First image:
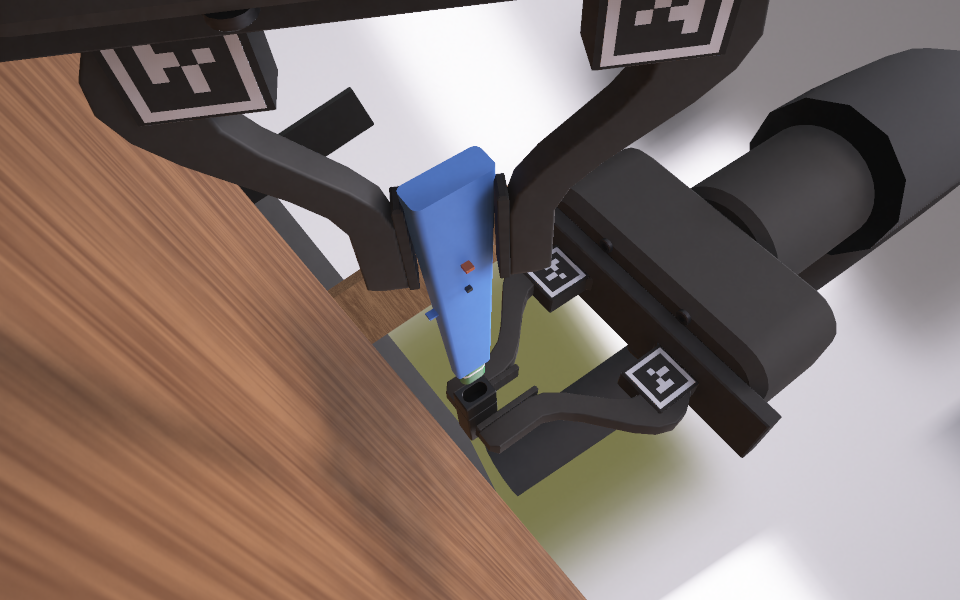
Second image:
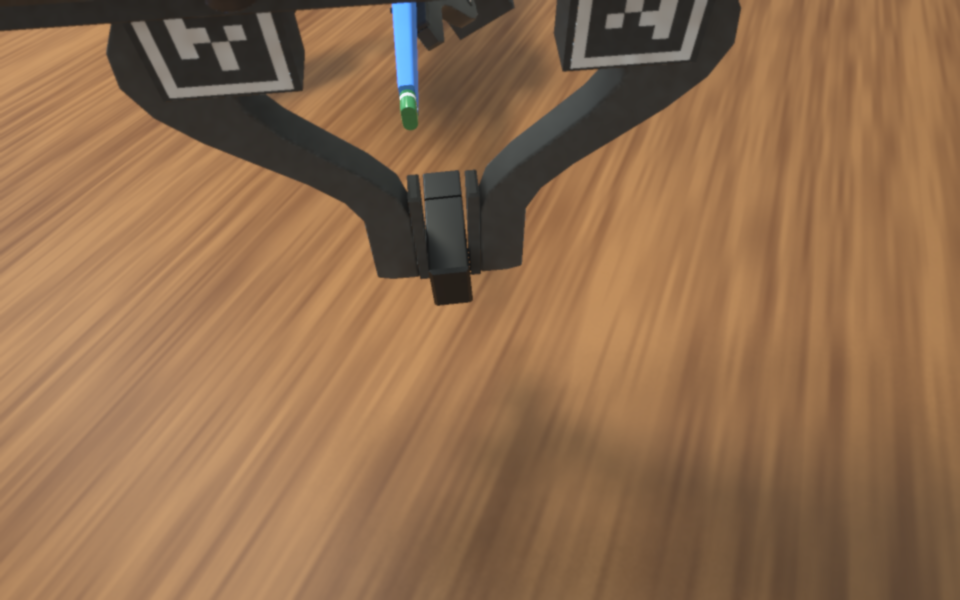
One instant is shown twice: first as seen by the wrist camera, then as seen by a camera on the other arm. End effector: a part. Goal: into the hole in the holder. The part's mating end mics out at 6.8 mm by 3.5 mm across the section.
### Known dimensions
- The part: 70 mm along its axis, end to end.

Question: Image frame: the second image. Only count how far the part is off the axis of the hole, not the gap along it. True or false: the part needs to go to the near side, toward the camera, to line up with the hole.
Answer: True

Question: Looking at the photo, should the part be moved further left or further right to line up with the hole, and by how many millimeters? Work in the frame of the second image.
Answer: Further right, 6.0 mm
